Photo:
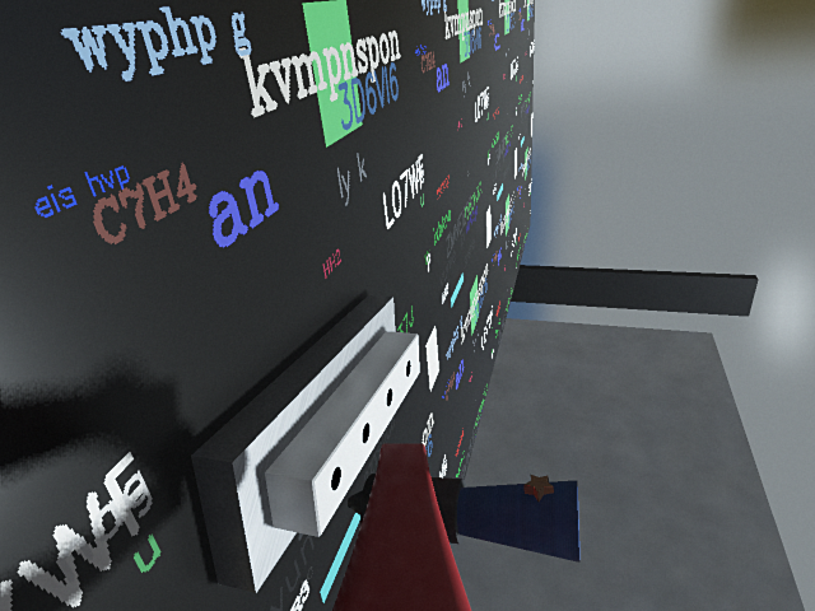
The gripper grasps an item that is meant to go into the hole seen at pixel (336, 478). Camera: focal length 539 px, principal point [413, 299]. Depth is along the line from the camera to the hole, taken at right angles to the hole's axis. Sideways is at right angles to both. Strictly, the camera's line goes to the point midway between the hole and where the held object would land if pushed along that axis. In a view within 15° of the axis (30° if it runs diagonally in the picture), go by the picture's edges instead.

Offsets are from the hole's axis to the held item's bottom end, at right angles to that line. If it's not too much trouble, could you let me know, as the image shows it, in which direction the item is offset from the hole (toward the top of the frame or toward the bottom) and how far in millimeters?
Toward the bottom of the frame, 5.1 mm
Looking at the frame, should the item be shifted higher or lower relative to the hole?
Higher
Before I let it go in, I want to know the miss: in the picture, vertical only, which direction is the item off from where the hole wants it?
Down
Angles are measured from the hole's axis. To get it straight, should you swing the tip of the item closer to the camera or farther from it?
closer
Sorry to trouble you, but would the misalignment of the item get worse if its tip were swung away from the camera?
Yes
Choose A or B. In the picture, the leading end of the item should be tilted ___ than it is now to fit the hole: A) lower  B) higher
B
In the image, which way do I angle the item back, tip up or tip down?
Tip up
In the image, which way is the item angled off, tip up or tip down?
Tip down
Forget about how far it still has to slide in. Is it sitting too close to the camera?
Yes
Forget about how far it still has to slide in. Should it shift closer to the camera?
No
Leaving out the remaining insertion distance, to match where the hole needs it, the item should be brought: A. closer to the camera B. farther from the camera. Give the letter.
B
